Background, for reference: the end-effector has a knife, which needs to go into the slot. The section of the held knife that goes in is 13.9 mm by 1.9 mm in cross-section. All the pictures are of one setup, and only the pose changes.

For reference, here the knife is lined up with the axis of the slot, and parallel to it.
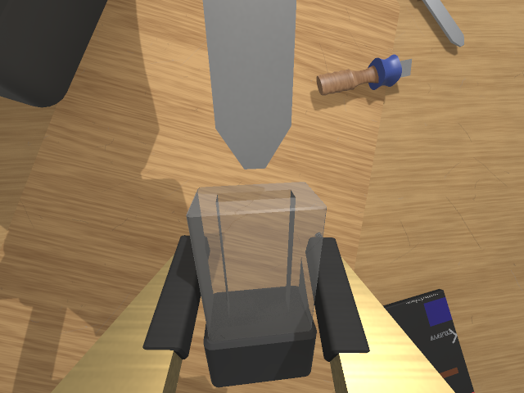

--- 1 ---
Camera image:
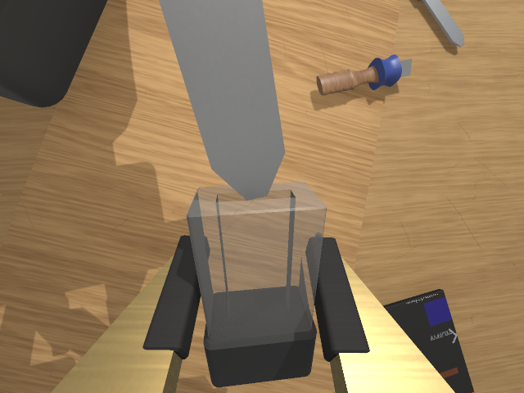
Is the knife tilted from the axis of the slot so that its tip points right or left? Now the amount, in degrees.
10.5 deg right
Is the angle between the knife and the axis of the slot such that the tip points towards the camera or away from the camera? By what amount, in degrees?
0.7 deg away
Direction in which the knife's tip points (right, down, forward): [0.20, 0.88, 0.43]

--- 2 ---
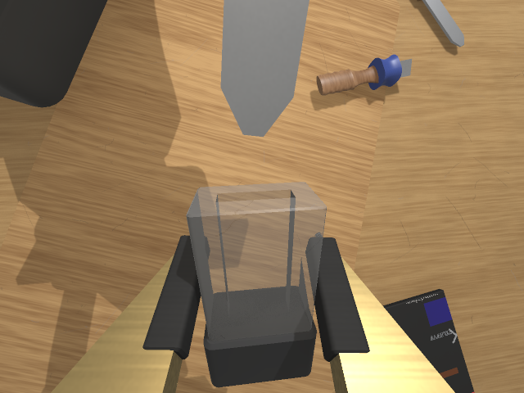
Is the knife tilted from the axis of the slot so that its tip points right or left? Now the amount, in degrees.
7.7 deg left
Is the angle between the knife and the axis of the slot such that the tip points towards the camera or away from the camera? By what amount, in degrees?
0.5 deg towards
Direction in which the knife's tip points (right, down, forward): [-0.11, 0.91, 0.41]

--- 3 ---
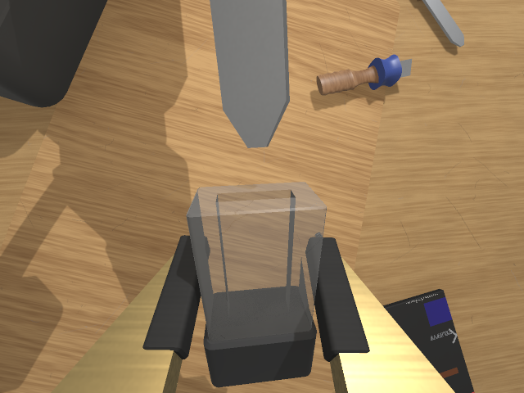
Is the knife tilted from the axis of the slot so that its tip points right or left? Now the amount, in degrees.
3.4 deg right
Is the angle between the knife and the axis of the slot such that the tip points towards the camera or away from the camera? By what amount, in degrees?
7.9 deg towards
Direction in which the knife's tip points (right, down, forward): [0.08, 0.95, 0.29]

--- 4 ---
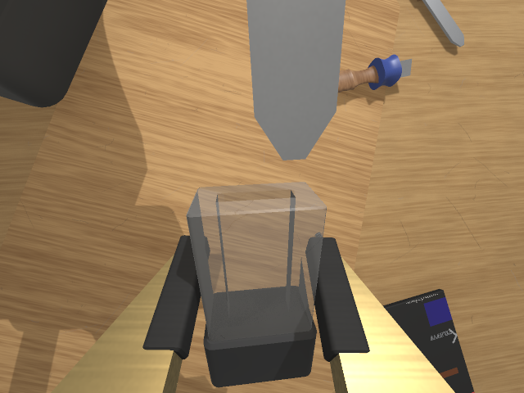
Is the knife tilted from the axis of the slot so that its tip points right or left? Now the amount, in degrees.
2.4 deg right
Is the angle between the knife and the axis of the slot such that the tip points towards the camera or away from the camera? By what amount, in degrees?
0.5 deg away
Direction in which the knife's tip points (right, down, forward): [0.06, 0.90, 0.43]

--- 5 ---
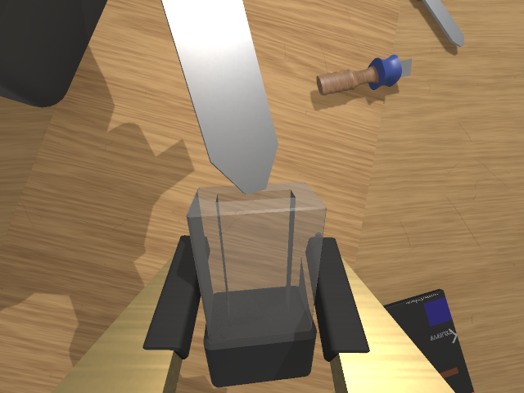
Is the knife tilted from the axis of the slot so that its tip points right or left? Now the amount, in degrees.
13.8 deg right
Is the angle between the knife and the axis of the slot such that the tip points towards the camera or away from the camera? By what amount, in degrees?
16.0 deg towards
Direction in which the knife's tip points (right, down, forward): [0.26, 0.95, 0.15]

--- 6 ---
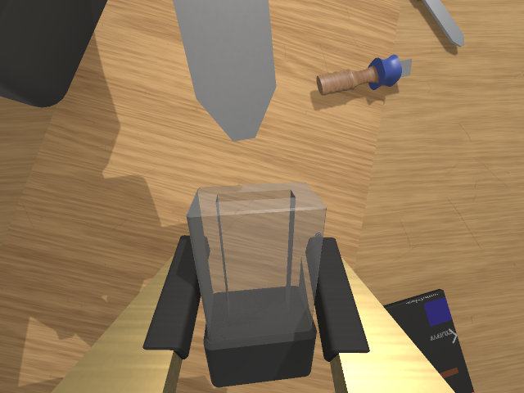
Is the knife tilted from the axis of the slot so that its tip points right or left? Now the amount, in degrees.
6.7 deg right
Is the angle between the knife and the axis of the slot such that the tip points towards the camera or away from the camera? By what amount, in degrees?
0.1 deg away
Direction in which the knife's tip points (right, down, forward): [0.14, 0.90, 0.42]
